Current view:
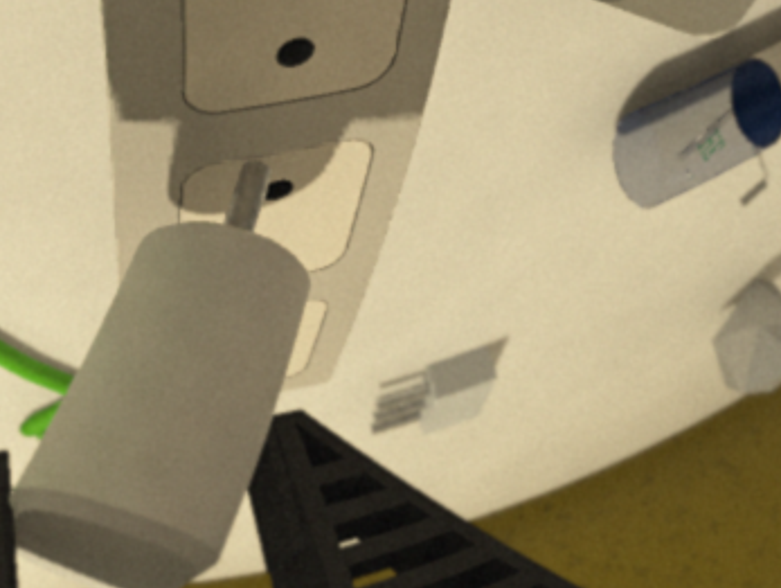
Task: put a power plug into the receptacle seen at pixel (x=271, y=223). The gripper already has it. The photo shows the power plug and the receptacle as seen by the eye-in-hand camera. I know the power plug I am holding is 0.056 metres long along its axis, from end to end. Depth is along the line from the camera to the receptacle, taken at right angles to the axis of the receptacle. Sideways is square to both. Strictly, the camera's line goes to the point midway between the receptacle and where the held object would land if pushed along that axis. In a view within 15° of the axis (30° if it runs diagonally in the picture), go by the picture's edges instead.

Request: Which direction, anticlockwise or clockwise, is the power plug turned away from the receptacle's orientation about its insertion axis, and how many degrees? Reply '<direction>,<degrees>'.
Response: clockwise,10

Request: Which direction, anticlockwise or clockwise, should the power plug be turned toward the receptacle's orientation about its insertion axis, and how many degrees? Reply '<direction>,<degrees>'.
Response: anticlockwise,10

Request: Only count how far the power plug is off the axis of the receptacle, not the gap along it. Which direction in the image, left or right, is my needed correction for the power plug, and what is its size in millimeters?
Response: Right, 4 mm

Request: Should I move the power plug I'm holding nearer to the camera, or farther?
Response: I should move it farther.

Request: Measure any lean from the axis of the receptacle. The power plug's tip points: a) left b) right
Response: b
